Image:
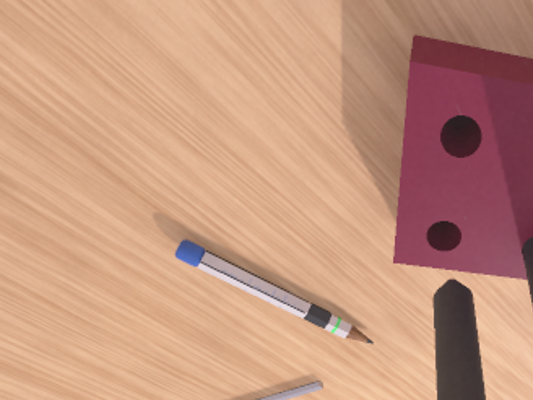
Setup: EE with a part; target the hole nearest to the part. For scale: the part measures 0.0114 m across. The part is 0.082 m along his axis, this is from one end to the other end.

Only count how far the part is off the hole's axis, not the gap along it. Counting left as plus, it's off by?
-2.3 mm
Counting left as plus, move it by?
2.3 mm
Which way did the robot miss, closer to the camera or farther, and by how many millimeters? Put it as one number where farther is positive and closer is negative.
-1.2 mm
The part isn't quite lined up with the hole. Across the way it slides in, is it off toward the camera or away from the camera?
toward
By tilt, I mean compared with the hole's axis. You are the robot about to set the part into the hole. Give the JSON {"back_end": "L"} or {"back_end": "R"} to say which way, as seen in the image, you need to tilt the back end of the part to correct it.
{"back_end": "L"}
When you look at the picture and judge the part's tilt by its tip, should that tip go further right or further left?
The tip should go further right.
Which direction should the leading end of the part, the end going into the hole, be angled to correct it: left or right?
right
